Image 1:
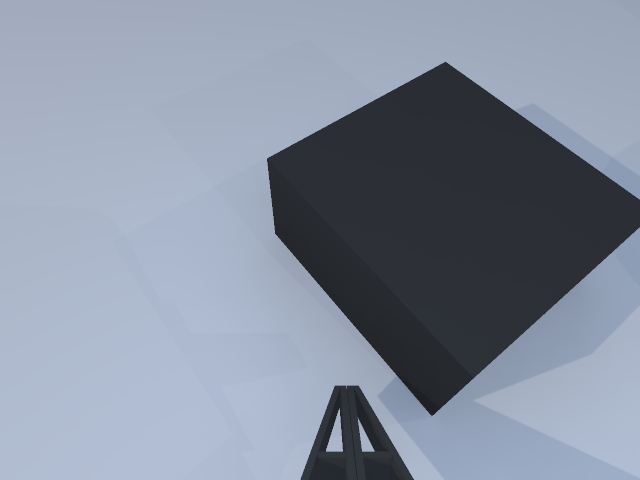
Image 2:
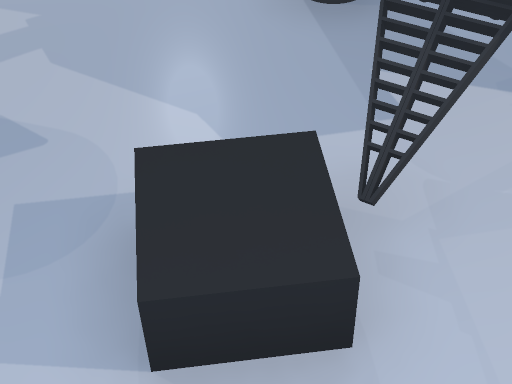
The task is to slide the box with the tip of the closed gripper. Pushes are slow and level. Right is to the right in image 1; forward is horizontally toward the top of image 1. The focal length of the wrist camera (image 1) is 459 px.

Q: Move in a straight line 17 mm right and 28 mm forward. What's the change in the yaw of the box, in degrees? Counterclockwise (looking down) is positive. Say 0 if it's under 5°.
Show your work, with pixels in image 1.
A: The push goes from (346, 395) to (400, 299).
In image 1, it goes mostly up.
The center of mass is at (439, 224). Projected to the push's height, it's at (434, 235).
The push's line passes through the center of mass.
Pushing up, through the center of mass, slides it with almost no turn.
Answer: 0

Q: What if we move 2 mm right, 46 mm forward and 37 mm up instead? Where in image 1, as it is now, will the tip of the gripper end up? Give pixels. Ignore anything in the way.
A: (359, 171)
